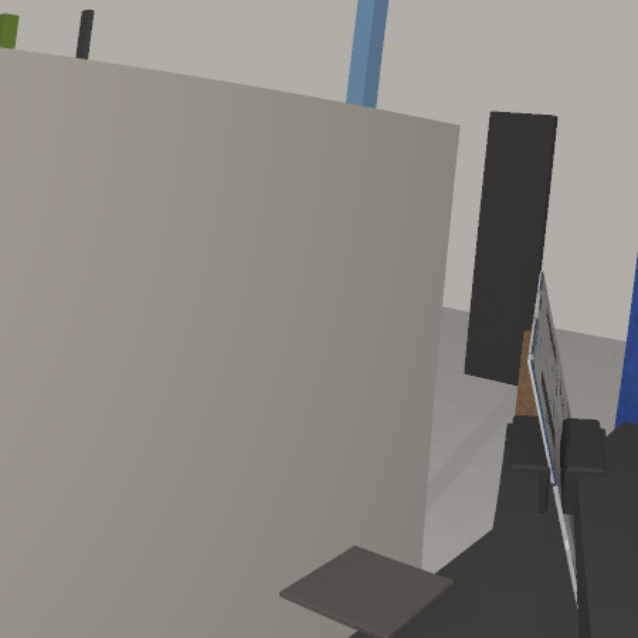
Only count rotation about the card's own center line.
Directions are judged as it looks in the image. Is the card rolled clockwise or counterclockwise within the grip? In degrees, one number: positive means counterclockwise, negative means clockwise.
14.5
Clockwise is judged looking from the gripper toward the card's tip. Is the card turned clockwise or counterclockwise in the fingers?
counterclockwise
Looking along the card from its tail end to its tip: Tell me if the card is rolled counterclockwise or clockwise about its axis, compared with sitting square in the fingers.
counterclockwise
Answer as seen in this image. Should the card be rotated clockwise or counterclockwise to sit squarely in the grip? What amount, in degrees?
clockwise, 14.5 degrees
